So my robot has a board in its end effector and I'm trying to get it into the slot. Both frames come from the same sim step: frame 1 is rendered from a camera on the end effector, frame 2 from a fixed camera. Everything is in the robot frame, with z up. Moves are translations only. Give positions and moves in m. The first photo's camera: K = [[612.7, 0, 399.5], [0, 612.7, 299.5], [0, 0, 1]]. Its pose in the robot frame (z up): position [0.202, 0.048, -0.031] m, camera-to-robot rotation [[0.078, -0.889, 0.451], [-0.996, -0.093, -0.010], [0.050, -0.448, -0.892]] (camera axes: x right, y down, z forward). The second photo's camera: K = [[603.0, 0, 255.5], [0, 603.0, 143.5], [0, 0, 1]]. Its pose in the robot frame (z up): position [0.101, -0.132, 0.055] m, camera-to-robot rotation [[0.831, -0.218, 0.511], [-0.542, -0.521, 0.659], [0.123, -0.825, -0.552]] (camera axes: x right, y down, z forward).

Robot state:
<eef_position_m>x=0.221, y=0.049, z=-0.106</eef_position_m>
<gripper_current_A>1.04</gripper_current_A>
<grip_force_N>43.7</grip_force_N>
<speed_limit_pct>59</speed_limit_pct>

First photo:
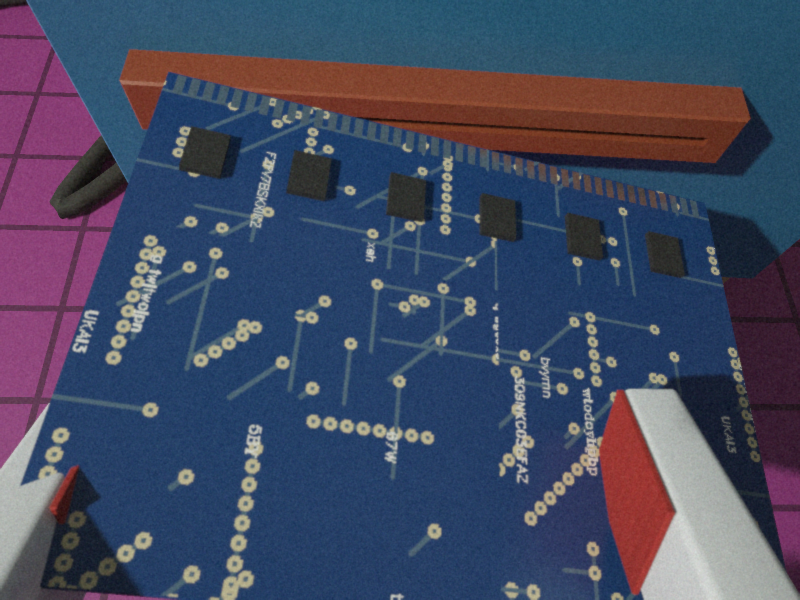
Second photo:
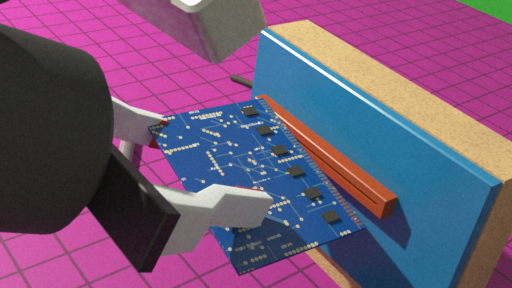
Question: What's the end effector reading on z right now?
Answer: -0.106 m
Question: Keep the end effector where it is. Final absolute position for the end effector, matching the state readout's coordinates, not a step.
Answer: x=0.221, y=0.049, z=-0.106
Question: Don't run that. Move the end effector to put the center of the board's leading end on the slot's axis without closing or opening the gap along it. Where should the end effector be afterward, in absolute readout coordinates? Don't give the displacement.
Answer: x=0.221, y=0.053, z=-0.106
